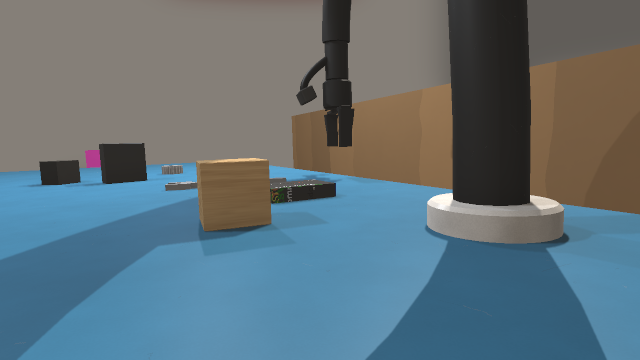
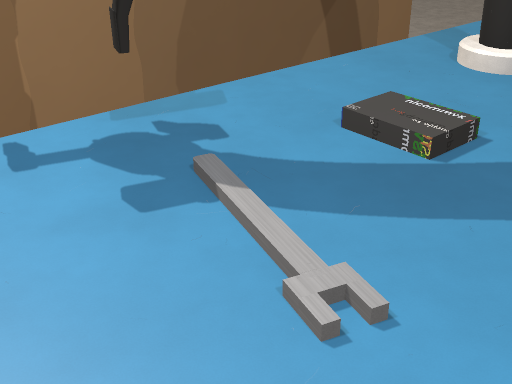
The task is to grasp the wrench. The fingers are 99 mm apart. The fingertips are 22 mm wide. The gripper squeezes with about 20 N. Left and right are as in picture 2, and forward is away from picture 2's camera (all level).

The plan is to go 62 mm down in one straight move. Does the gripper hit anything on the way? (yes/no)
yes
